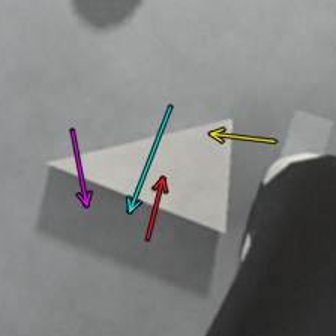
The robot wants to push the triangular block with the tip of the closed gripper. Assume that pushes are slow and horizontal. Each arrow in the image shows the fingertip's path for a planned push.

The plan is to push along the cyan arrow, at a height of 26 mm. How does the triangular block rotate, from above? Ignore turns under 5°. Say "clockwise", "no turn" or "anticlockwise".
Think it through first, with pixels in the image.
The push goes from (170, 106) to (129, 211).
In the image, it goes mostly down.
The center of mass is at (166, 172).
The push's line passes left of the center of mass.
Pushing down, left of the center of mass, turns it counterclockwise.
Answer: anticlockwise
